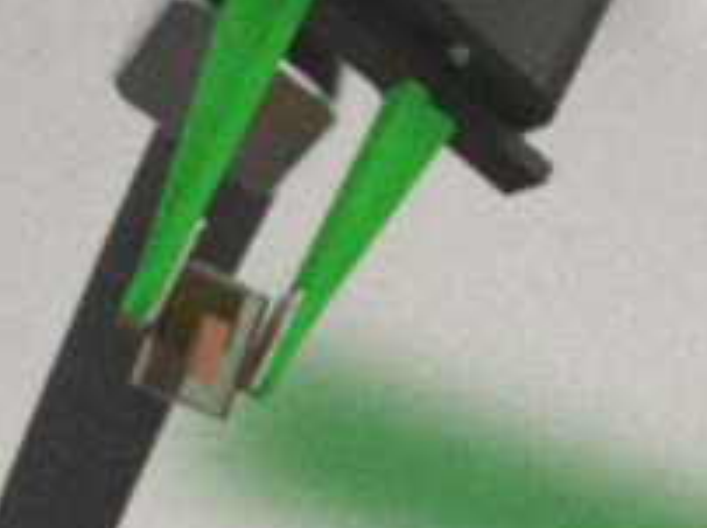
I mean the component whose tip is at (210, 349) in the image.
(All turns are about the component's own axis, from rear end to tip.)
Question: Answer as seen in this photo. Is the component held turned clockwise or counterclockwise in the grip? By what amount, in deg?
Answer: counterclockwise, 11 deg

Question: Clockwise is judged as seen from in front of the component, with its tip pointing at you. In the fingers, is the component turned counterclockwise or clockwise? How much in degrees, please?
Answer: counterclockwise, 11 deg

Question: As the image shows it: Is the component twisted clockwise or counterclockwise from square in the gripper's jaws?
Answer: counterclockwise
